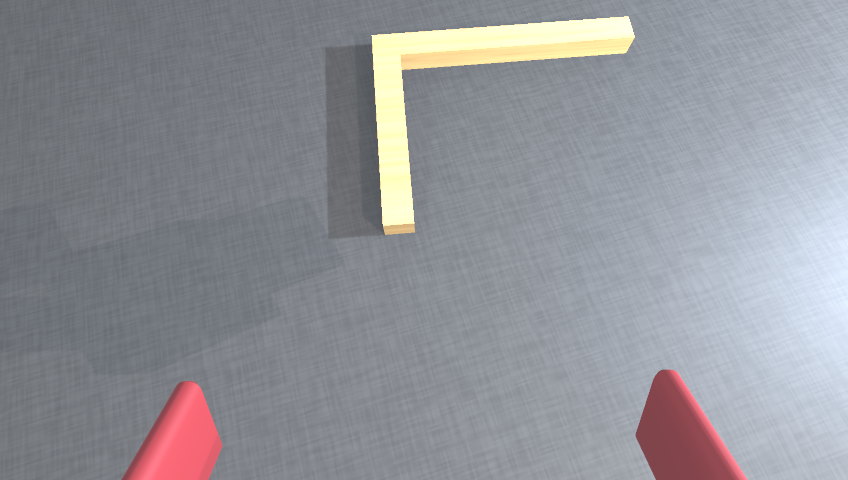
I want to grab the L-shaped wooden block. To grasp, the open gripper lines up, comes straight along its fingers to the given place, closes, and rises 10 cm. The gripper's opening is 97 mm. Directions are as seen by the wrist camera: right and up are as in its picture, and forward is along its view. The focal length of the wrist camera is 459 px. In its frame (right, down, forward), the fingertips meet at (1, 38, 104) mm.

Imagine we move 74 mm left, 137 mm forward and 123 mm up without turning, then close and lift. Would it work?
No.

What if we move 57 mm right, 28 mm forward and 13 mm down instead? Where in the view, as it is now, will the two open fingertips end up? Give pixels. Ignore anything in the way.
(456, 420) and (793, 412)

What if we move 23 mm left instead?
(113, 413) and (540, 402)

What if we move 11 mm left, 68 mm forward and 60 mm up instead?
(266, 185) and (525, 179)

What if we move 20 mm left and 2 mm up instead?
(124, 403) and (551, 393)

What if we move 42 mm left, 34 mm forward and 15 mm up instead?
(128, 319) and (450, 311)

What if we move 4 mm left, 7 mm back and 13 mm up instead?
(179, 365) and (637, 354)

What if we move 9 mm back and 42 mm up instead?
(195, 227) and (661, 215)
